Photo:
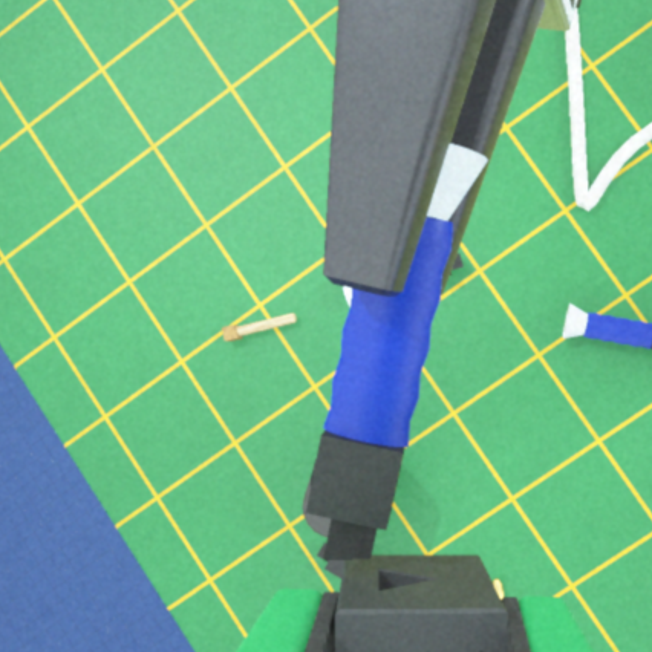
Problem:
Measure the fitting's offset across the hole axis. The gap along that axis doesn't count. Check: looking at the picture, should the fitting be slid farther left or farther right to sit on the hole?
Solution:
Farther right

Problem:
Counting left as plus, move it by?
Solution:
-8.7 mm

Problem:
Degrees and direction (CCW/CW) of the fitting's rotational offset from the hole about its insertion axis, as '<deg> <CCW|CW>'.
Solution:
5 CW

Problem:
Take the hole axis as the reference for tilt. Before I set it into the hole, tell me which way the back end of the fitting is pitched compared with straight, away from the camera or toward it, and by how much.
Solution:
Toward the camera by 9°

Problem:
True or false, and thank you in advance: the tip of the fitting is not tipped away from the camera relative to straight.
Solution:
False

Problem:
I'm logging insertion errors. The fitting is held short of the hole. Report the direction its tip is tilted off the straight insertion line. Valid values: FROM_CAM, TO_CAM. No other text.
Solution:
FROM_CAM

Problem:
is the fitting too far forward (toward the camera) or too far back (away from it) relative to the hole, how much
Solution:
too far back, 3.0 mm

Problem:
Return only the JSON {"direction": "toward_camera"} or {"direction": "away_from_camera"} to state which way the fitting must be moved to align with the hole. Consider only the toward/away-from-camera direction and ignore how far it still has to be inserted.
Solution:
{"direction": "toward_camera"}

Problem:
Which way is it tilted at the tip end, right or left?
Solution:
left

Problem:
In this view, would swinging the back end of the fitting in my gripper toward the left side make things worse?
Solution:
No

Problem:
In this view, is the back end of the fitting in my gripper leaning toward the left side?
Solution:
No
